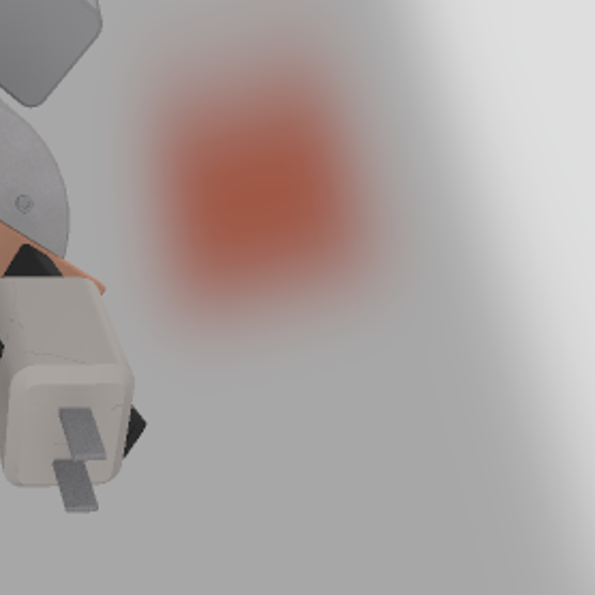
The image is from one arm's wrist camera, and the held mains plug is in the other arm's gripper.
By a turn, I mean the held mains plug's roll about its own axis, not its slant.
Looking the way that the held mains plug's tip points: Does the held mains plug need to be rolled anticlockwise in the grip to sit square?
Yes

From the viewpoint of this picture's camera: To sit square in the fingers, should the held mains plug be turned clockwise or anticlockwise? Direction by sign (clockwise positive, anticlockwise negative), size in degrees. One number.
31

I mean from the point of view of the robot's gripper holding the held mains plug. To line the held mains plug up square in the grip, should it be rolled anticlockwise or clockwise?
Anticlockwise

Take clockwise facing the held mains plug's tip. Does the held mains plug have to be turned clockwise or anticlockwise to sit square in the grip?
Clockwise
